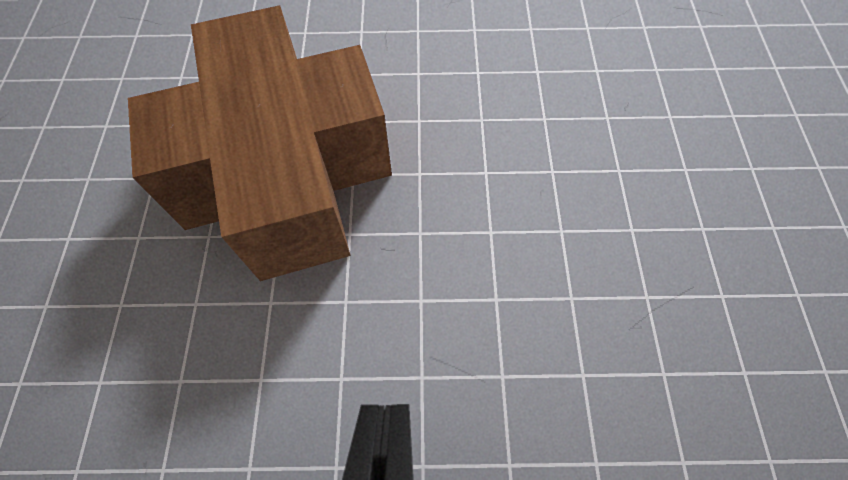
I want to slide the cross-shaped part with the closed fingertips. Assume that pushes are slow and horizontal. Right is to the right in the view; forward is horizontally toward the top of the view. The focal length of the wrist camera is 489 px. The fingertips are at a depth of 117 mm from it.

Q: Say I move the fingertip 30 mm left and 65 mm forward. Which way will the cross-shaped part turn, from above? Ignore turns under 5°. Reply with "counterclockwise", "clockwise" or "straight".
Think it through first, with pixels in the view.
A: The push goes from [386, 428] to [292, 194].
In the view, it goes mostly up.
The center of mass is at [270, 139]. Projected to the push's height, it's at [265, 128].
The push's line passes through the center of mass.
Pushing up, through the center of mass, slides it with almost no turn.
Answer: straight
